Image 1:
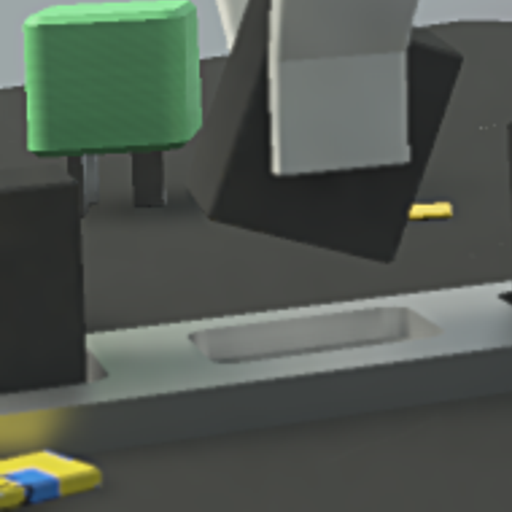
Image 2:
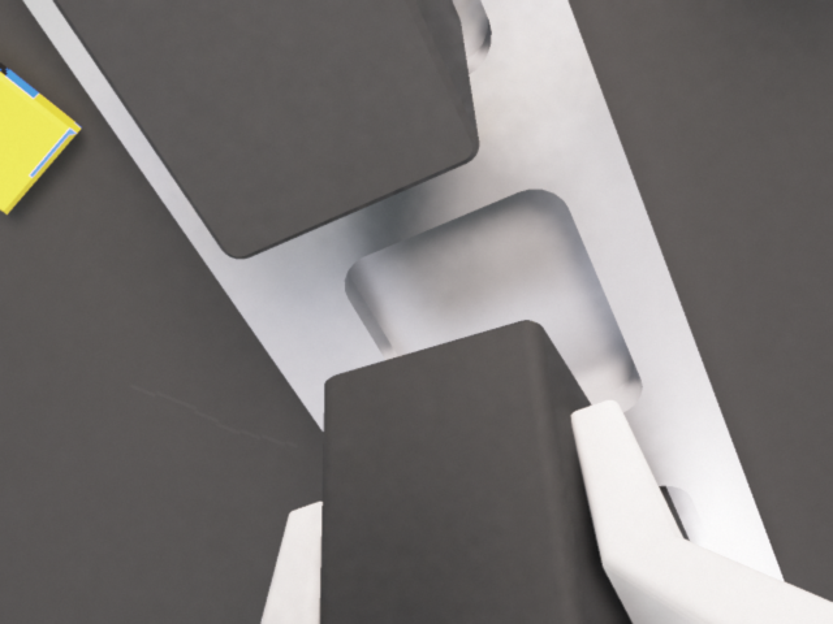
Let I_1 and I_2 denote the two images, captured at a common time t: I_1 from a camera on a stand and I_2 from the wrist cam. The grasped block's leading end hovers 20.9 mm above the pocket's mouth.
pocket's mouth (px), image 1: (315, 333)
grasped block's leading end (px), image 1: (287, 225)
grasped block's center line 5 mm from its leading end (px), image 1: (296, 198)
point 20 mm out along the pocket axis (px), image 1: (310, 225)
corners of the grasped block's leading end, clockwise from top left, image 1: (185, 185), (359, 229), (390, 264), (209, 220)
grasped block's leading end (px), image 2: (481, 414)
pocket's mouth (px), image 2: (499, 340)
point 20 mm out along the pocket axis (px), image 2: (511, 429)
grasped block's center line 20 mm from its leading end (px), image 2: (496, 570)
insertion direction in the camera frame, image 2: [0.00, -0.55, 0.84]
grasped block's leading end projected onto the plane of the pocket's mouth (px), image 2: (472, 321)
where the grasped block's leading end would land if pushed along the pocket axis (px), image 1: (292, 339)
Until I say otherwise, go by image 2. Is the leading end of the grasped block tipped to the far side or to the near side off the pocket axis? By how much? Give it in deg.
near side, 21 degrees
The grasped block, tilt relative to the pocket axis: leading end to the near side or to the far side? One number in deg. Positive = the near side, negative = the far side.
21
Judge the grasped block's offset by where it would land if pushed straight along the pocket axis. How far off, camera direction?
3.8 mm too close to the camera.
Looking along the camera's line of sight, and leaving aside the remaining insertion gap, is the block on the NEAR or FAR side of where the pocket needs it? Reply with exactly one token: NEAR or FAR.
NEAR
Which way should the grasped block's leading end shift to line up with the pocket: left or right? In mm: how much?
right, 3.6 mm
